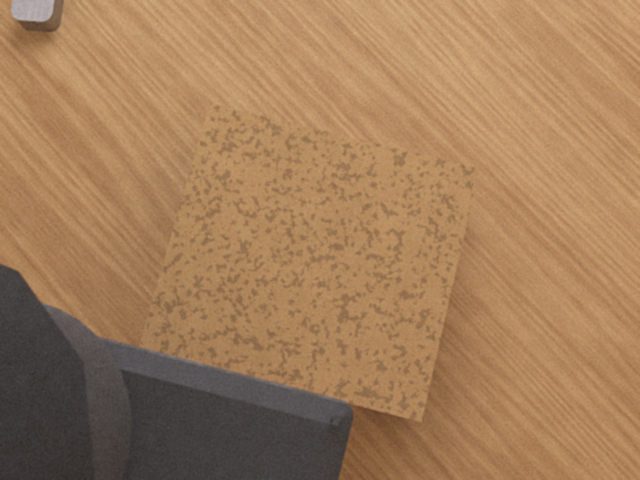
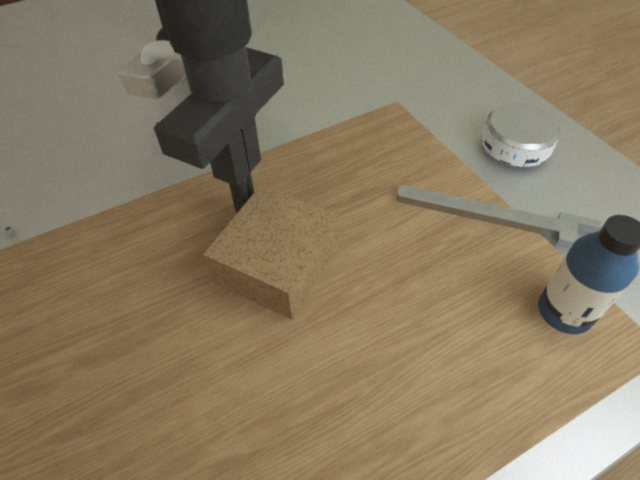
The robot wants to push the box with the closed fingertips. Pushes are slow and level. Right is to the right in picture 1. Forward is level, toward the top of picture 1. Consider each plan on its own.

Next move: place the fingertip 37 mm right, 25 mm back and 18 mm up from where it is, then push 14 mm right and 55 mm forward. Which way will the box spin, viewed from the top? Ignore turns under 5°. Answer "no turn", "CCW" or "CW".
no turn

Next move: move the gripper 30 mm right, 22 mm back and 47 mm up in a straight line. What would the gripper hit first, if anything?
Nothing

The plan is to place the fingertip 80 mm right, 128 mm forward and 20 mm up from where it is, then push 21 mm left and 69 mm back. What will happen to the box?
It slides along with almost no turn.

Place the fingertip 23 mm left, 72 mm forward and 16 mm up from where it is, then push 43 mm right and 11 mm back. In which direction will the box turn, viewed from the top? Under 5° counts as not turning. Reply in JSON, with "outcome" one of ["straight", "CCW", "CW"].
{"outcome": "straight"}

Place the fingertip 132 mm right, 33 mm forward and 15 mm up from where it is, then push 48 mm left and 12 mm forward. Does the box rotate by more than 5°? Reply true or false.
false

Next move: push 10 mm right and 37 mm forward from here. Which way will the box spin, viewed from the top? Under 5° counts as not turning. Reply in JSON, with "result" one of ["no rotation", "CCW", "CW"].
{"result": "CW"}
